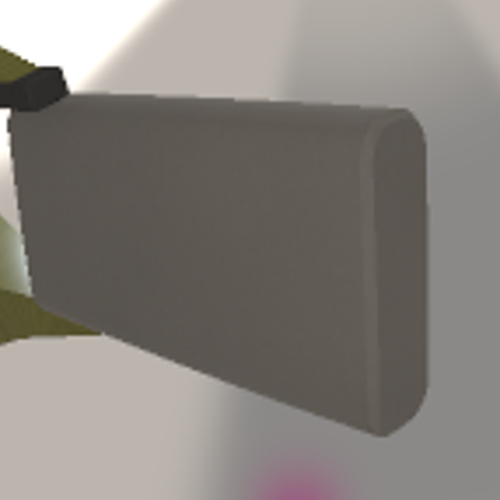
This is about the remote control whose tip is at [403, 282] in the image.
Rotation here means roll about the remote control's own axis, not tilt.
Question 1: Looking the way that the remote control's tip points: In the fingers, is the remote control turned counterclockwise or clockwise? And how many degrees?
15° counterclockwise
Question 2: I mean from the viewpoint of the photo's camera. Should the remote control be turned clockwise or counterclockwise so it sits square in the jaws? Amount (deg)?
15° counterclockwise
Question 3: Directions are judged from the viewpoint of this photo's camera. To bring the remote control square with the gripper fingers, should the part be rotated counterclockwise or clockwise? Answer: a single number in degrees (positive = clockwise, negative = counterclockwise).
-15
